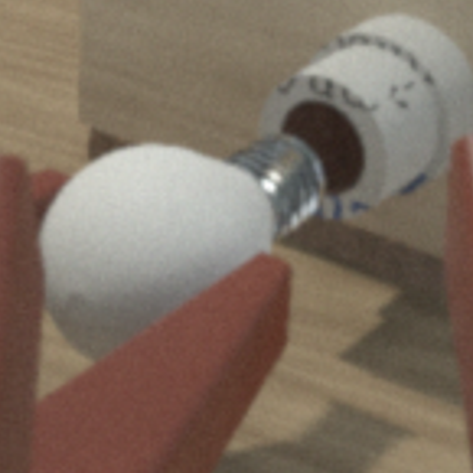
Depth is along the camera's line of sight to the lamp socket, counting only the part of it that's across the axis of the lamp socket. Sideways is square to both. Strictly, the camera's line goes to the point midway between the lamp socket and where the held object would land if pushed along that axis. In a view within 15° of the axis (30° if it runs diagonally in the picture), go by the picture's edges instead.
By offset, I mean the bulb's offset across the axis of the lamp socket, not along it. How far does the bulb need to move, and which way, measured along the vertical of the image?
0.9 mm toward the top
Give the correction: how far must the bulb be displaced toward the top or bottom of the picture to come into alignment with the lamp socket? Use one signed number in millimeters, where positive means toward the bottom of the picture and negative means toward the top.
-0.9 mm
